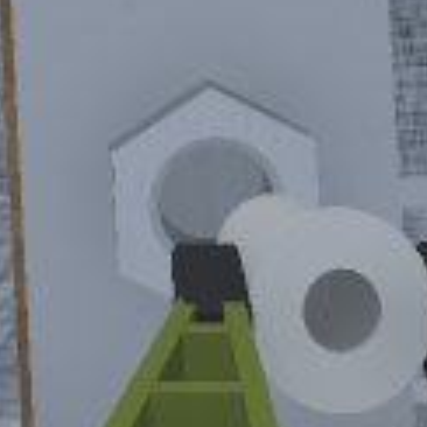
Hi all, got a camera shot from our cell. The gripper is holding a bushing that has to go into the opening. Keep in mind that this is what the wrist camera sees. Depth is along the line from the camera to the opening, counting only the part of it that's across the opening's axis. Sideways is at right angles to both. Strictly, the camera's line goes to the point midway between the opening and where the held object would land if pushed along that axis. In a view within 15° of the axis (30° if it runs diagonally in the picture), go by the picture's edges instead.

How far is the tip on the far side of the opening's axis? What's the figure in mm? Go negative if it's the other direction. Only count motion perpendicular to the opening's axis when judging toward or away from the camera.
-1

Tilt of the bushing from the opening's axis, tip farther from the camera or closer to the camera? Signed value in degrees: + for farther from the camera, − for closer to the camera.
3.9

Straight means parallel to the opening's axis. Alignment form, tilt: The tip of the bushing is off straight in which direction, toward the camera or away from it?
The tip is off straight by 3.9° away from the camera.

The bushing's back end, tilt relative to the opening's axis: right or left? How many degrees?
right, 7.4°

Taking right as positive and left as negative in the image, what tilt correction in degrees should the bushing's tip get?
7.4°

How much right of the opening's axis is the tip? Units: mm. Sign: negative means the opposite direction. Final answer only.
4

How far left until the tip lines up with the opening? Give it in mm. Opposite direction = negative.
4

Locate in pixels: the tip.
[274, 256]

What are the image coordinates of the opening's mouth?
[217, 206]

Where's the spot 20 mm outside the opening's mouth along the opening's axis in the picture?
[233, 250]

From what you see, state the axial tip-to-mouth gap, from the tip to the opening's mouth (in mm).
30 mm

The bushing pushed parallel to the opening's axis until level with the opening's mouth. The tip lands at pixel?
[243, 188]
